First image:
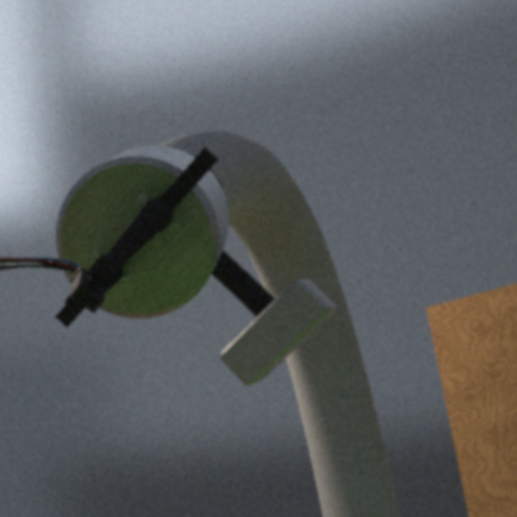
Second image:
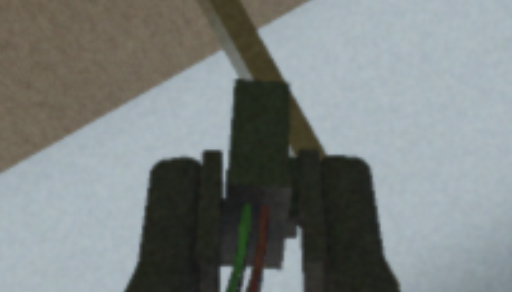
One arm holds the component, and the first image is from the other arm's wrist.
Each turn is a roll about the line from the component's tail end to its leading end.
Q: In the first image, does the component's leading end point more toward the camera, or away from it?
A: Toward
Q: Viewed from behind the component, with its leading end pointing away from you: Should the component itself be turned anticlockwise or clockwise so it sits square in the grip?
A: Anticlockwise
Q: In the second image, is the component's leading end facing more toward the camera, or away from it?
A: Away
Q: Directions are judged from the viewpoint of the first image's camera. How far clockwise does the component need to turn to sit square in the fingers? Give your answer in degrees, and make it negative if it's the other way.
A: 4.5
